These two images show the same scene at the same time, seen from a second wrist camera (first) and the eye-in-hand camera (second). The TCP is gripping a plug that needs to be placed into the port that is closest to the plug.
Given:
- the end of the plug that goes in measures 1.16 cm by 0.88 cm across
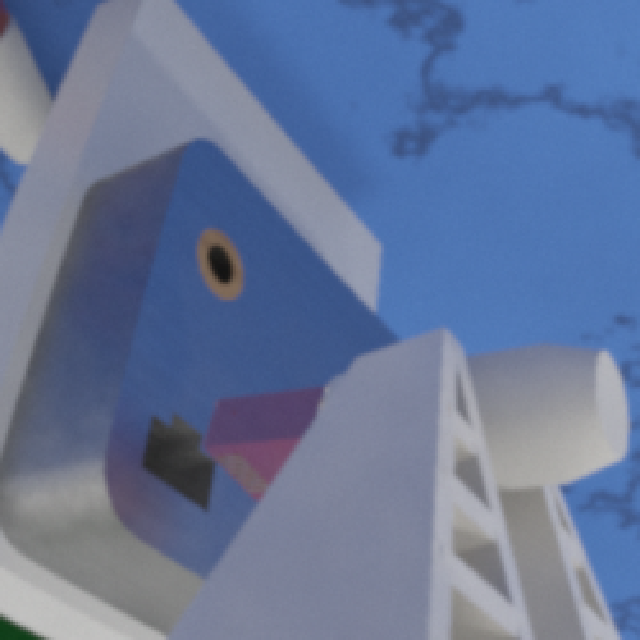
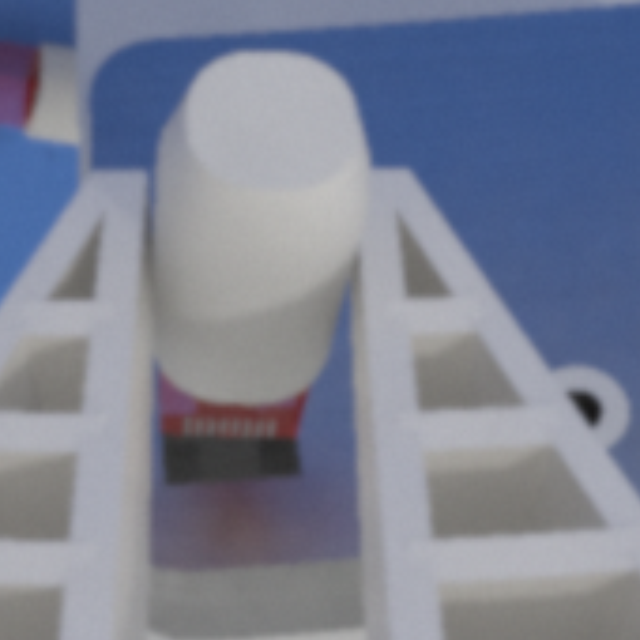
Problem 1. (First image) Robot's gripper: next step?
Tilt the plug's tail end 7° up in the image, pivoting on its tip. Roll it 5° counterclockwise, as seen from its tail end. Then slide it straight in.
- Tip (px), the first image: [235, 450]
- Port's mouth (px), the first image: [180, 464]
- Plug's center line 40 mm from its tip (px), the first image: [565, 411]
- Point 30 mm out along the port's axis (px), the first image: [394, 412]
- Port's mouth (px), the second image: [230, 445]
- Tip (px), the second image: [227, 402]
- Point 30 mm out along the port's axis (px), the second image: [221, 271]
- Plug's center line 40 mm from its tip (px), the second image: [265, 161]
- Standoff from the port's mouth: 9 mm
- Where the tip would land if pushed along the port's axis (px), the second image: [230, 444]
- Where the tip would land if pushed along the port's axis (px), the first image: [180, 463]
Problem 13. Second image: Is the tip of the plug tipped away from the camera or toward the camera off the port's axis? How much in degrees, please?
Away, 5°
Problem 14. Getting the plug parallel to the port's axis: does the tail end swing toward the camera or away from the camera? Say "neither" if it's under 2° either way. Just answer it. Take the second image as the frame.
Away
